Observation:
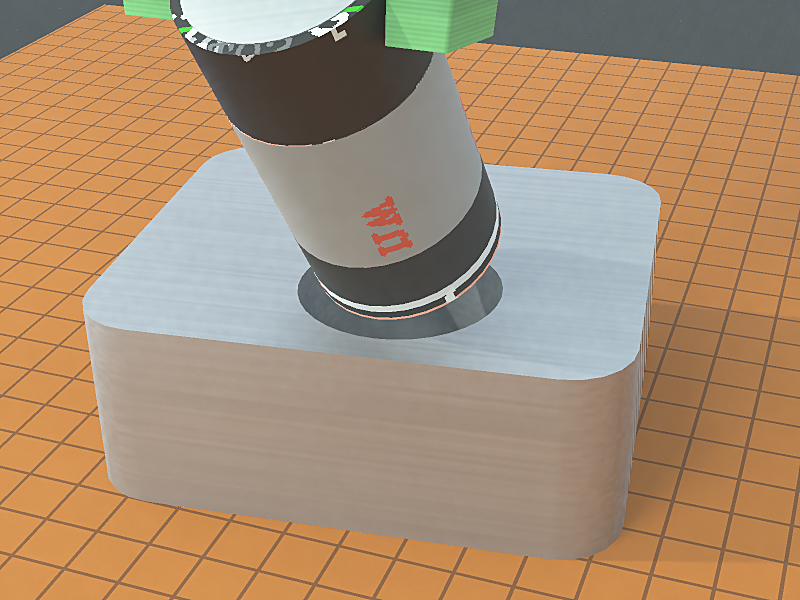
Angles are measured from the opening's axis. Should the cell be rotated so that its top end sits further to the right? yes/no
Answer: yes
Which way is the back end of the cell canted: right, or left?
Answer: It's canted left.
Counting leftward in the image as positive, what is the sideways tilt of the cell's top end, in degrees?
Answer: 16°
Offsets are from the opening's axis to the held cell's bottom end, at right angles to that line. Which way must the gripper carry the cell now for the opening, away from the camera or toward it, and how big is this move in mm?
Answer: Away from the camera, 0.7 mm.
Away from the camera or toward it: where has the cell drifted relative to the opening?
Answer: Toward it
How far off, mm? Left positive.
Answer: -1.4 mm
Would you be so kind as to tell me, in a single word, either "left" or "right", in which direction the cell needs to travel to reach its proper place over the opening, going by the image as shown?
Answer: left
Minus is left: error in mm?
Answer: 1.4 mm
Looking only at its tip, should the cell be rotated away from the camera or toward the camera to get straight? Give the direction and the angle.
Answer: Toward the camera, 24°
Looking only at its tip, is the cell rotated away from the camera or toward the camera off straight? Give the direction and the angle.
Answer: Away from the camera, 24°
